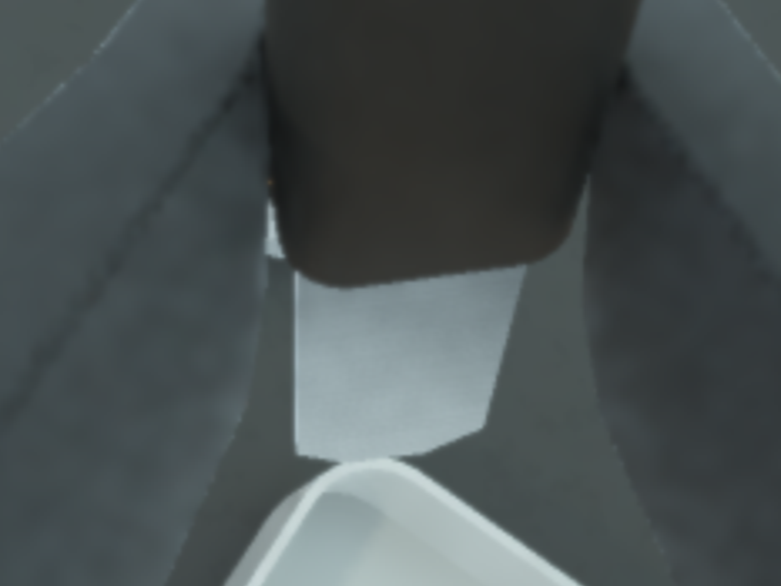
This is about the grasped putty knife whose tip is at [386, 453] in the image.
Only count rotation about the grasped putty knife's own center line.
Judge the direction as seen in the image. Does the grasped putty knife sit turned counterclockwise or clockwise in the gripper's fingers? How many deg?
counterclockwise, 11°
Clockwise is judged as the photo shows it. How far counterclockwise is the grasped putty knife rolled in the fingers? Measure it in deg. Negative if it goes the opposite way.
11
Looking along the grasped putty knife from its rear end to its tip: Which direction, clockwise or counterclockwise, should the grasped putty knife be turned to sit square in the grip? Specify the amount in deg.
clockwise, 11°
